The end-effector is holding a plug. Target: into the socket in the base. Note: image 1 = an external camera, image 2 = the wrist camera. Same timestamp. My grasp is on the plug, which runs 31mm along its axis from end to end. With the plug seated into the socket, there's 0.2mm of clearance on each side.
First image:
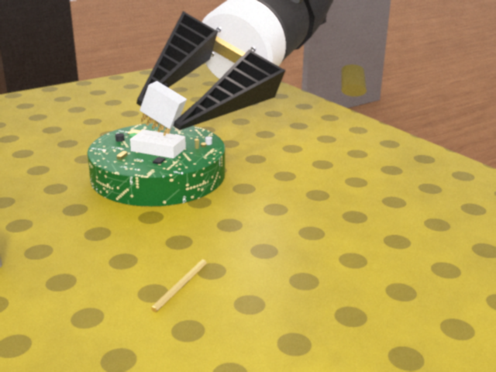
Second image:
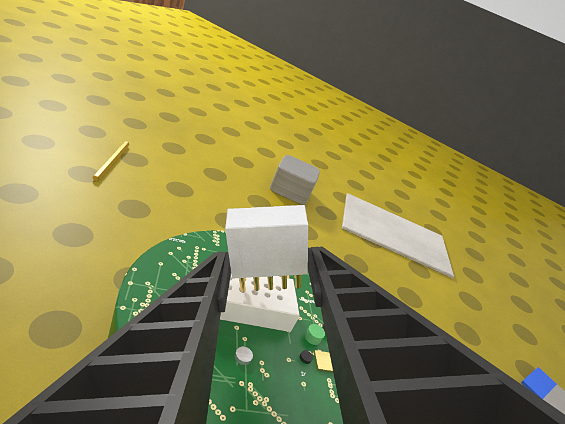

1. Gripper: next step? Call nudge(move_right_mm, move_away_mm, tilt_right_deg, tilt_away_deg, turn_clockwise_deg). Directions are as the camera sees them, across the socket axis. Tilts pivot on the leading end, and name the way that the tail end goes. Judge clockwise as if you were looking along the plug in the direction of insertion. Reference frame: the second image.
nudge(-4.7, 1.4, 21, 10, -3)
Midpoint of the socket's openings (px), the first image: (157, 137)
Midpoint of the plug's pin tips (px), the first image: (154, 127)
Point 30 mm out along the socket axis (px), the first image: (155, 98)
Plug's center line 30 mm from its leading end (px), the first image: (167, 93)
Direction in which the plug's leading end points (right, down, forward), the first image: [-0.38, 0.77, 0.51]
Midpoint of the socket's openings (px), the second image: (254, 287)
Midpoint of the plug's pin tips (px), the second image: (270, 283)
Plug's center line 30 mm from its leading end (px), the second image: (266, 218)
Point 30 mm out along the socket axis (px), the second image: (283, 227)
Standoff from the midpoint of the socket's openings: 6.4 mm
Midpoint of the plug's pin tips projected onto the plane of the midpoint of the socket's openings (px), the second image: (264, 295)
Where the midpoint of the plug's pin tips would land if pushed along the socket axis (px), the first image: (155, 135)
